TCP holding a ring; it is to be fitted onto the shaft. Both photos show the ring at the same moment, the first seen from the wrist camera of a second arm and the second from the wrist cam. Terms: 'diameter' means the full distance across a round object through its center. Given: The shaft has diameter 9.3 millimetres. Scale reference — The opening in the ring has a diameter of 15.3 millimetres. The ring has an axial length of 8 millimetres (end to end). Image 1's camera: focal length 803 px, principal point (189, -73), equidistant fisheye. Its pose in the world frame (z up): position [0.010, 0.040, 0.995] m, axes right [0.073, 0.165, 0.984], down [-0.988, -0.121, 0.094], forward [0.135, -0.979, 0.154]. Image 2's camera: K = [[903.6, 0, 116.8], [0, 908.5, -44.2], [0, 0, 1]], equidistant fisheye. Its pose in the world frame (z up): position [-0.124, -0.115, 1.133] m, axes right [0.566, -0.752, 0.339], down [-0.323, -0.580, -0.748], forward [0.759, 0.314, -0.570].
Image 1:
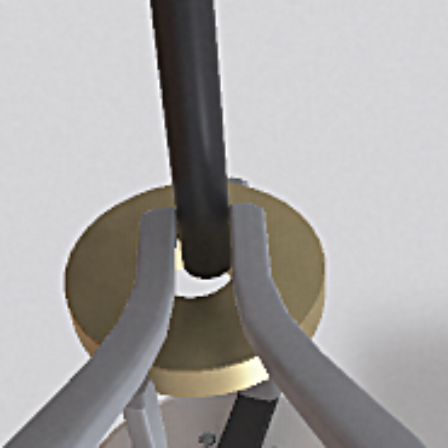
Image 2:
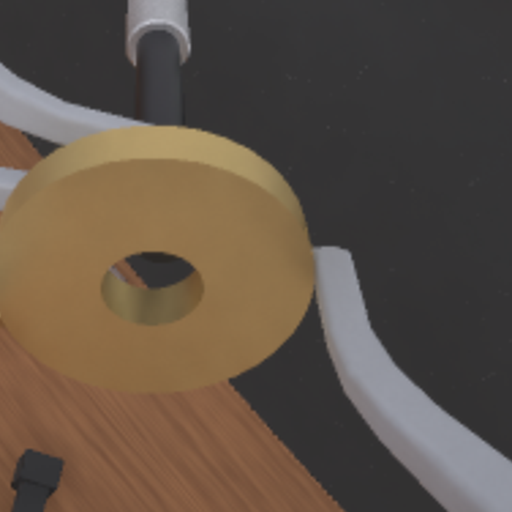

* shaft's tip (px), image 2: (162, 240)
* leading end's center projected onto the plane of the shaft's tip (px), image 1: (193, 264)
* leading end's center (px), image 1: (193, 266)
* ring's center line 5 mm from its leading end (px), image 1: (195, 283)

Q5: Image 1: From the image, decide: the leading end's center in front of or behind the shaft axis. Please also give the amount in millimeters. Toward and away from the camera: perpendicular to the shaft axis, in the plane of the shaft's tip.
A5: 0.7 mm in front
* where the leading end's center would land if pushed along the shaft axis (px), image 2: (152, 252)
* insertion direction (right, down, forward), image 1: [-0.08, -0.91, -0.40]
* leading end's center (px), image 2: (152, 253)
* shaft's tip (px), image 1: (207, 260)
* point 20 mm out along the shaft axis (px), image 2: (163, 334)
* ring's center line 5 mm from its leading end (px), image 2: (152, 274)
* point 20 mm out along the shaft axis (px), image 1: (214, 324)
